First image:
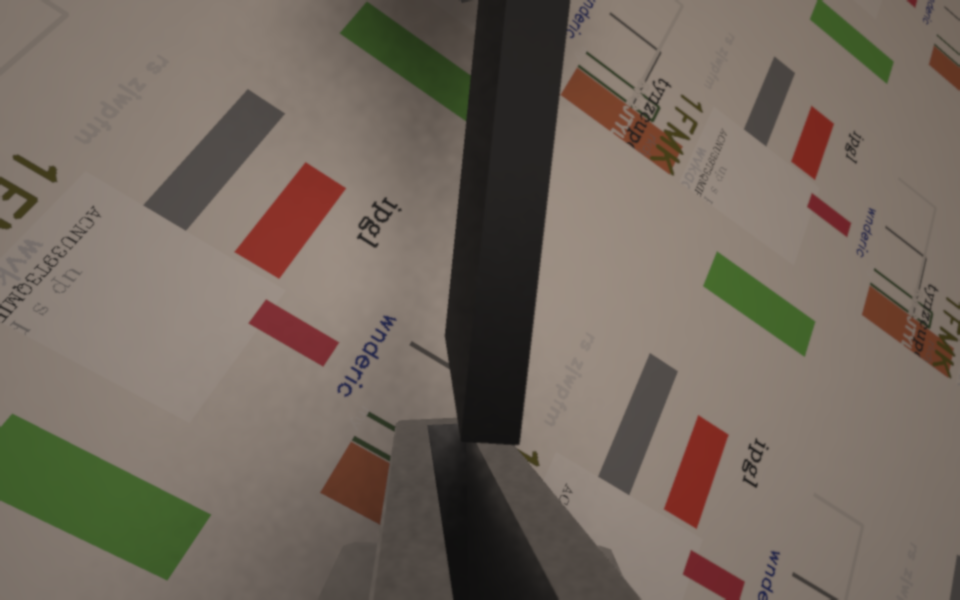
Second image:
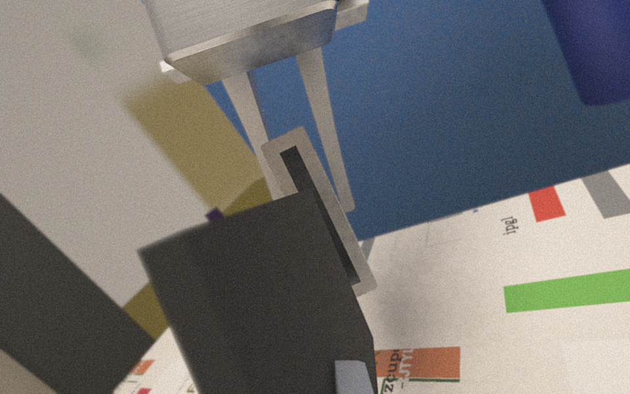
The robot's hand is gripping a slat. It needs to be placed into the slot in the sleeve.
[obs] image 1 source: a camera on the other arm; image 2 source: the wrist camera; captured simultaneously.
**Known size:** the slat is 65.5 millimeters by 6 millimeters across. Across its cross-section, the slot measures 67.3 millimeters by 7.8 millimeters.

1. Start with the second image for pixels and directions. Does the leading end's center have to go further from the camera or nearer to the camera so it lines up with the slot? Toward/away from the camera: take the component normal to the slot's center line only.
nearer
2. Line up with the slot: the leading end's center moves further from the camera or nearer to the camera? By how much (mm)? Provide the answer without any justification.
17.0 mm nearer
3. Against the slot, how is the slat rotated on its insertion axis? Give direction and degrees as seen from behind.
Clockwise 2°
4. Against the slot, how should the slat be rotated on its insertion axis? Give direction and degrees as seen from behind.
Anticlockwise 2°
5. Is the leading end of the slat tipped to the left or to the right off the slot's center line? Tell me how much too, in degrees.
8 deg right
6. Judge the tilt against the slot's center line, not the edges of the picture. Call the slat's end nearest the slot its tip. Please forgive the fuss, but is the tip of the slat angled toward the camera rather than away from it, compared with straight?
No
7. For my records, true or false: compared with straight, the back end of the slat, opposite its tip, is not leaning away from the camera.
True
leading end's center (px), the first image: [467, 369]
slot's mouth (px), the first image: [465, 478]
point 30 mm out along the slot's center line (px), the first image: [461, 251]
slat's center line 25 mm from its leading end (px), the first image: [482, 220]
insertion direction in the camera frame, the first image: [0.02, 1.00, -0.04]
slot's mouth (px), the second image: [321, 219]
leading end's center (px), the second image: [335, 265]
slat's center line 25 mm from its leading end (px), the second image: [329, 288]
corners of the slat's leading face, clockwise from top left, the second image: [297, 193], [310, 188], [373, 337], [359, 341]
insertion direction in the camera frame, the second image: [-0.01, -0.15, 0.99]
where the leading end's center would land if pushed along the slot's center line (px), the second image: [332, 255]
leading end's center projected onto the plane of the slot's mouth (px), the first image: [468, 444]
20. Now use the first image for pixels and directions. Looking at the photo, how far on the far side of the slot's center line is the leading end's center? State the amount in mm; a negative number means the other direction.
17.1
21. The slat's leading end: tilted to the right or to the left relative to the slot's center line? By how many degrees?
7 deg left
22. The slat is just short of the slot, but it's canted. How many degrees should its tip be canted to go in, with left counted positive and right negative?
-7°
